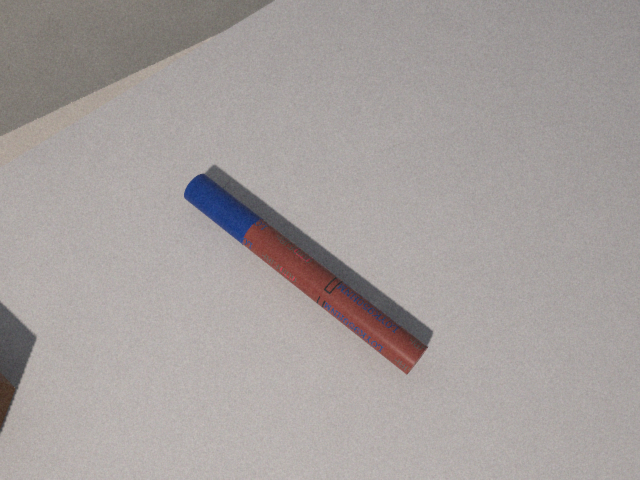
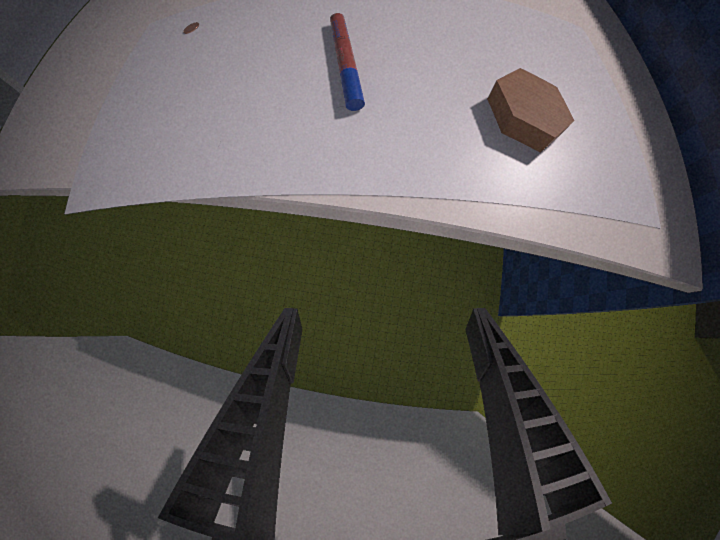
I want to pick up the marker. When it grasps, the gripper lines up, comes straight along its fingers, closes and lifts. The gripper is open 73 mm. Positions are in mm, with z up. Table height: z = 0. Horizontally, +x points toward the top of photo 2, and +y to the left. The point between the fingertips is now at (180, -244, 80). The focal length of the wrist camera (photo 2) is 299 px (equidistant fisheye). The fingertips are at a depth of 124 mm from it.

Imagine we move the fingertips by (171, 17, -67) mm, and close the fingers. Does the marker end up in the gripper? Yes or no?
No
